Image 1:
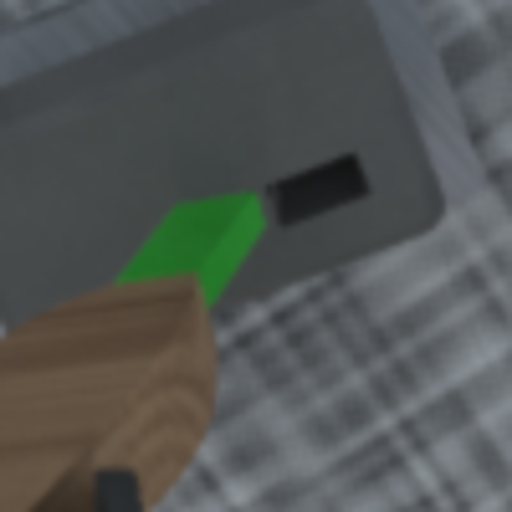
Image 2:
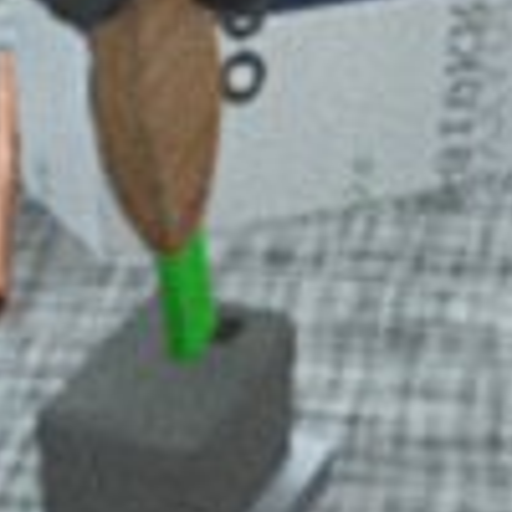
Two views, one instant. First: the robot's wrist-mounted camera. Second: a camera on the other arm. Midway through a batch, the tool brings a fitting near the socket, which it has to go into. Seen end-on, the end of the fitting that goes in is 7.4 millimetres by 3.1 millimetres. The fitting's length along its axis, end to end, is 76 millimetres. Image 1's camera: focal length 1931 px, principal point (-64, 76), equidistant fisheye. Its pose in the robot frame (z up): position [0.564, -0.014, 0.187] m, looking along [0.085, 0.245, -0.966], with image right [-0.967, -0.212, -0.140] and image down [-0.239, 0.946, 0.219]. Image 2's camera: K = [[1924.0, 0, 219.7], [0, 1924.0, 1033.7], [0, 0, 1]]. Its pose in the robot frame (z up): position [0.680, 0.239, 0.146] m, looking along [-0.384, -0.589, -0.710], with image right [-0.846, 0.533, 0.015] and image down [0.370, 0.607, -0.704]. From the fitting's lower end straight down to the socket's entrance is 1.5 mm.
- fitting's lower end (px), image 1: (221, 213)
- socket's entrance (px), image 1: (318, 190)
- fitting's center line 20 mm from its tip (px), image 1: (146, 315)
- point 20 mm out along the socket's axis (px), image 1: (331, 263)
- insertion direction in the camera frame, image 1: [0.14, -0.22, 0.97]
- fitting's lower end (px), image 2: (191, 342)
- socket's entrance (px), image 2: (225, 329)
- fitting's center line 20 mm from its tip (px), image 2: (174, 216)
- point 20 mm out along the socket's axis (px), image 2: (228, 179)
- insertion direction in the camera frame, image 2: [-0.02, 0.70, 0.71]
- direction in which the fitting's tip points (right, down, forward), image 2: [0.09, 0.46, 0.88]
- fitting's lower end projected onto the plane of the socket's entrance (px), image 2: (191, 353)
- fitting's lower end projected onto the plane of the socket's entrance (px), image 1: (221, 208)

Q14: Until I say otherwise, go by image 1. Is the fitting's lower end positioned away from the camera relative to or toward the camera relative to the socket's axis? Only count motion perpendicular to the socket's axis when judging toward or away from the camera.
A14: away

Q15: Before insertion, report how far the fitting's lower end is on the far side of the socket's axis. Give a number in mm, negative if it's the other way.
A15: 1

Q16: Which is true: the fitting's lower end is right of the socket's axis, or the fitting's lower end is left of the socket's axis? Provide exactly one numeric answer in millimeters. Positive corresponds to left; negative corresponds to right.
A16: 8

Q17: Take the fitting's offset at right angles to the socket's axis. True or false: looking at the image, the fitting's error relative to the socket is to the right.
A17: False

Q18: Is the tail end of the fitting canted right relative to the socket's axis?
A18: no

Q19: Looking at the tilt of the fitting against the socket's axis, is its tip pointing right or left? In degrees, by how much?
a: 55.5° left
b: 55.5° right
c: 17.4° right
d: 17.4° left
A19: c

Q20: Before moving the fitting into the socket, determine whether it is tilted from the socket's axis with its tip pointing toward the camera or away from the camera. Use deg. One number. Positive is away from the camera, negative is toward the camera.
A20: -5.7

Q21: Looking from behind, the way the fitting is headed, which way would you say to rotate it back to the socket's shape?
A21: Counterclockwise.

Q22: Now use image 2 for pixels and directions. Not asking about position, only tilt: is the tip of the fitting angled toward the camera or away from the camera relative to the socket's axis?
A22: away

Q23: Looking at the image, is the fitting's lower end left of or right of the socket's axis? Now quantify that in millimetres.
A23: 5 mm left

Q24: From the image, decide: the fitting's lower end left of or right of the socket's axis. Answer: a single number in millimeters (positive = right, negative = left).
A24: -5

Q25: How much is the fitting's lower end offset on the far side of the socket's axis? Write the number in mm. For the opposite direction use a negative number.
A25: -7

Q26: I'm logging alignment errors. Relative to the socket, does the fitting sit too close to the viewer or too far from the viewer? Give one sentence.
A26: It sits too close to the viewer.
